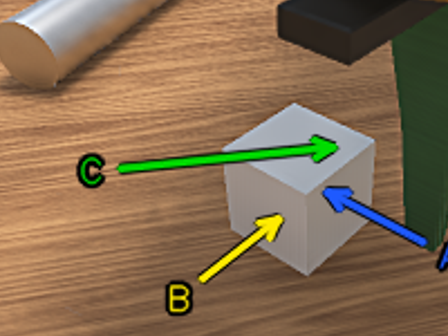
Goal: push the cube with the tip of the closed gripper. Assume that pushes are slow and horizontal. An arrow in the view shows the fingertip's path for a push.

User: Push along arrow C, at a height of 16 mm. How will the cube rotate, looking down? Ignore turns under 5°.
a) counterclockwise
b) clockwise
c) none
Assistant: b
